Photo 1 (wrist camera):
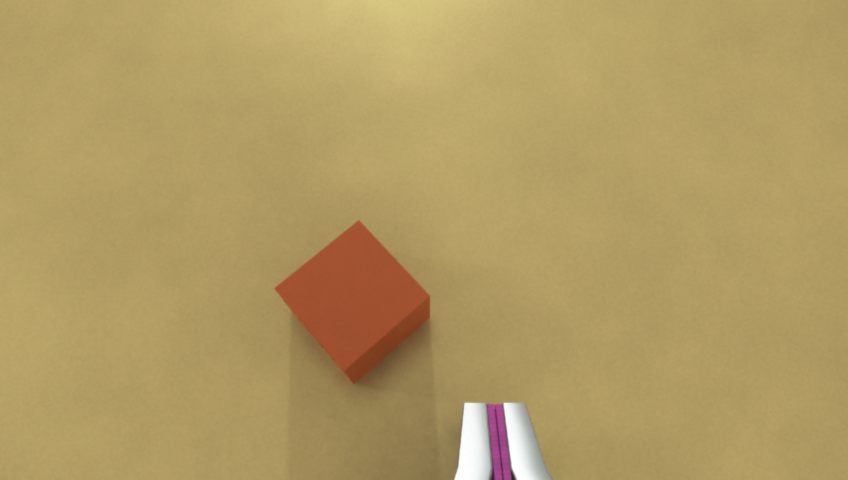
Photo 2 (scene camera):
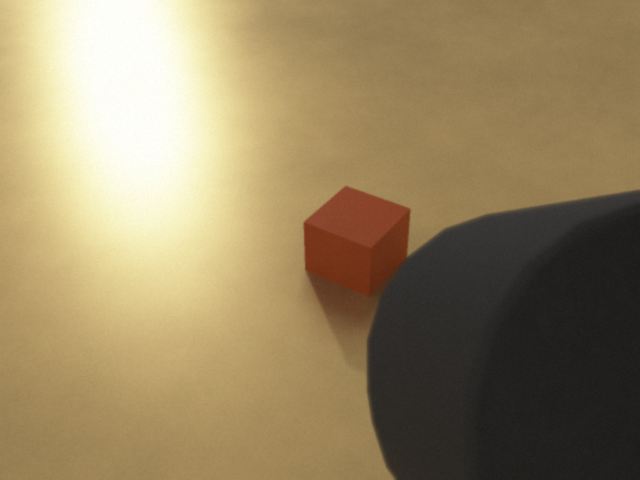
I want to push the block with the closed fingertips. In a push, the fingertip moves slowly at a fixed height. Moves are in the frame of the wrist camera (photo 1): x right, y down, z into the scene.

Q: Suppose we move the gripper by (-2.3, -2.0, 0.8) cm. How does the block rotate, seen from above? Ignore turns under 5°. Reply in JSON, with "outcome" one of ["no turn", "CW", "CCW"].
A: {"outcome": "no turn"}
